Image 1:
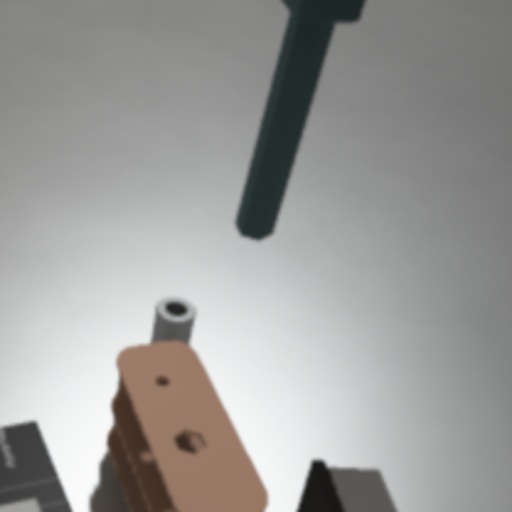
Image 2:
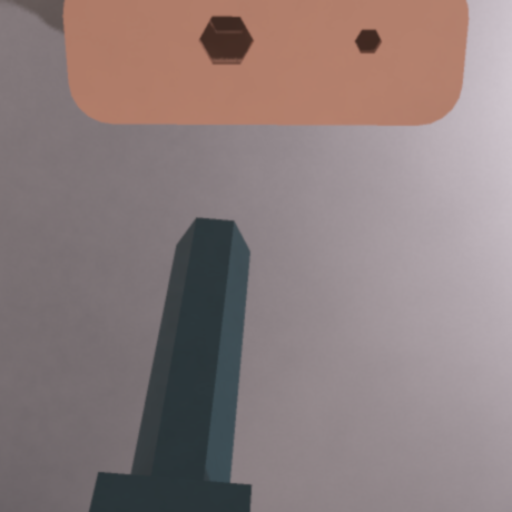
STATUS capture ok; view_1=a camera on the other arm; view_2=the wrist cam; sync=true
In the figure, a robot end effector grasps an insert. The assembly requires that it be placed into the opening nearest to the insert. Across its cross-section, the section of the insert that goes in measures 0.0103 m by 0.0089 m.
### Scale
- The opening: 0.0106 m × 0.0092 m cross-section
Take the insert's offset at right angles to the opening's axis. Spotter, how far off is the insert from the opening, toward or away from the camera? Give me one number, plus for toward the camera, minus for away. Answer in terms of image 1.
-2.7 mm

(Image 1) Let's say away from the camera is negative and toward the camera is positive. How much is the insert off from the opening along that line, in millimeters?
-2.7 mm

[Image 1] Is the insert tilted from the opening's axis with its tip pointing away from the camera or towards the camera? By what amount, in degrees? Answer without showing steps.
Away, 1°

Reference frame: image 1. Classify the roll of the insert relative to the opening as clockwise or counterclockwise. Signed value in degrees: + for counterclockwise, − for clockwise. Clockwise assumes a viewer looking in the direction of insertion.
-4

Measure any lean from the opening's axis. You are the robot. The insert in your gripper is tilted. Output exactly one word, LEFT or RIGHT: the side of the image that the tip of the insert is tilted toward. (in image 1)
LEFT
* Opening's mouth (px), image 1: x=189, y=441
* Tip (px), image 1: x=253, y=231
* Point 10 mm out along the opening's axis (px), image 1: x=194, y=419
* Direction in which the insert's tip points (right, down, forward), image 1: [-0.08, 0.75, 0.66]
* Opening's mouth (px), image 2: x=226, y=40
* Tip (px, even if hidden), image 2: x=213, y=246
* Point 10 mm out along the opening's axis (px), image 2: x=224, y=56
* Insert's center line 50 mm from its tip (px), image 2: x=182, y=463
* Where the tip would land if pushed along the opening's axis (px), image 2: x=227, y=68
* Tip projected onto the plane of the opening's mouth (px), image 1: x=205, y=439
